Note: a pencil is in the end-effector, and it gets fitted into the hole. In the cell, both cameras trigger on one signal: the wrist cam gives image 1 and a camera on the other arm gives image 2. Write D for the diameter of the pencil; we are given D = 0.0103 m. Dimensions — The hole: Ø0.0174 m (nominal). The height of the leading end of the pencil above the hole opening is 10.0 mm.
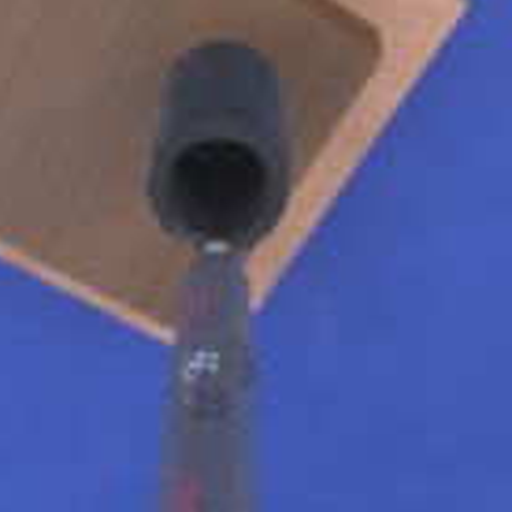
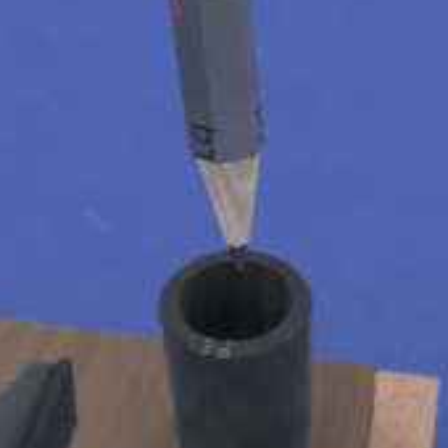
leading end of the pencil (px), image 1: (216, 243)
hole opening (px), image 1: (218, 189)
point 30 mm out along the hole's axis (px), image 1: (213, 282)
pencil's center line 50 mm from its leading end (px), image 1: (212, 353)
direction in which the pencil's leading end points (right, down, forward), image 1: [0.03, -0.50, 0.87]
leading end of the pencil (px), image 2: (240, 269)
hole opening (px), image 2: (235, 299)
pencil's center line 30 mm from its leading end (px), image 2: (218, 71)
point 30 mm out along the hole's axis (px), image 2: (223, 139)
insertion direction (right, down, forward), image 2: [0.00, 0.73, 0.68]
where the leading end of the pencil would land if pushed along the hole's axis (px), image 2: (244, 318)
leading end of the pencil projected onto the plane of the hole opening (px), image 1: (218, 214)
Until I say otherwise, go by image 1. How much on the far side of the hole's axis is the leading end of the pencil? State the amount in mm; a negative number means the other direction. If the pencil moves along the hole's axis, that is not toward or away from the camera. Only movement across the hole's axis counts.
+4.3
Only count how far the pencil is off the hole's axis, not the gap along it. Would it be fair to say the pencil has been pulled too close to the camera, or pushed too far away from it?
pushed
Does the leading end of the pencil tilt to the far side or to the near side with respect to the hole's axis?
far side
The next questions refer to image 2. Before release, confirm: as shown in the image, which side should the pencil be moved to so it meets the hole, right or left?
Left
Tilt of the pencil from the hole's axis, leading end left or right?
right
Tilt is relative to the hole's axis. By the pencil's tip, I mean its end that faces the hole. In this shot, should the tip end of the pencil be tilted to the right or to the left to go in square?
It should be tilted to the left.
